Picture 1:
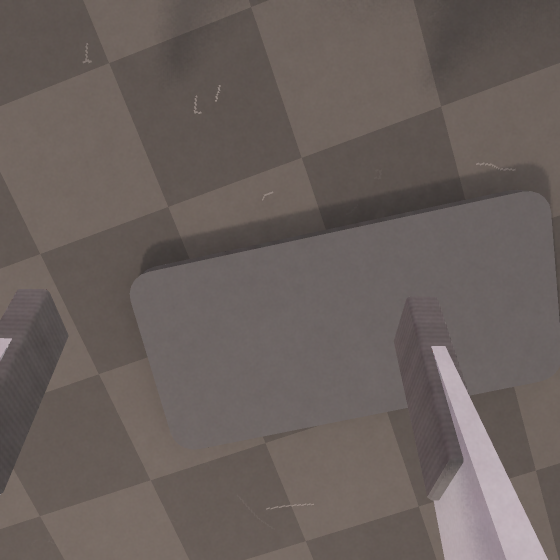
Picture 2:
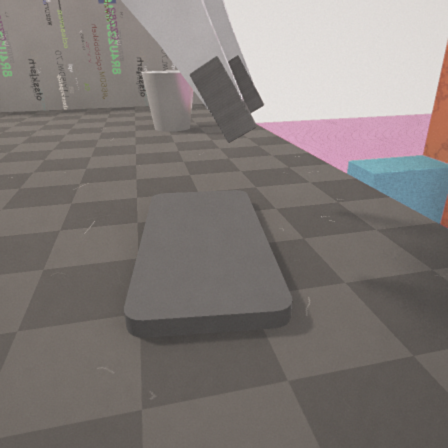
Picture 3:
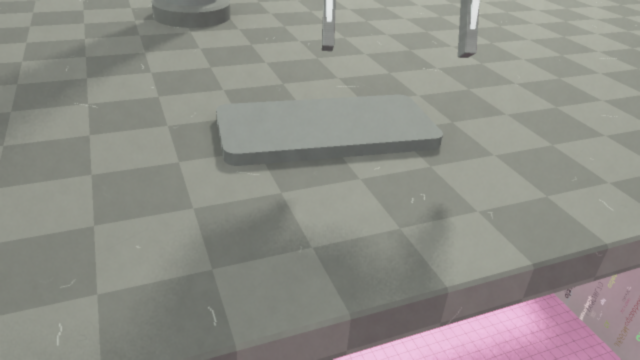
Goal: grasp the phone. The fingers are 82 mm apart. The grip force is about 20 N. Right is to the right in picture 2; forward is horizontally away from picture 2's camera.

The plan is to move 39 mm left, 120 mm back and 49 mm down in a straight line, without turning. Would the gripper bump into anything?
No.
